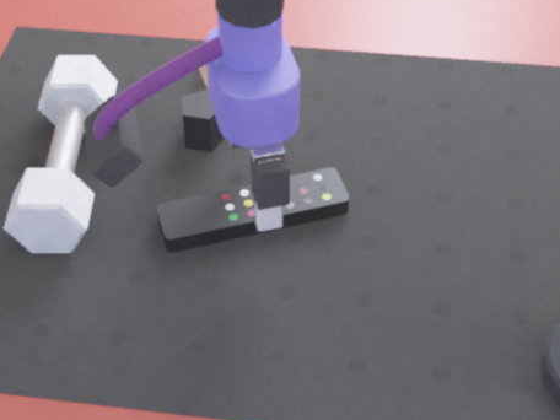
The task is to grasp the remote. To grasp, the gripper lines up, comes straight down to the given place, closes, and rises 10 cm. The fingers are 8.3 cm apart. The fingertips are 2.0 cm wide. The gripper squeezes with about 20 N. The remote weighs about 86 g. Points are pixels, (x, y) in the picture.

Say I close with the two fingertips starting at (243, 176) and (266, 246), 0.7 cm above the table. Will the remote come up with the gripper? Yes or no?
Yes
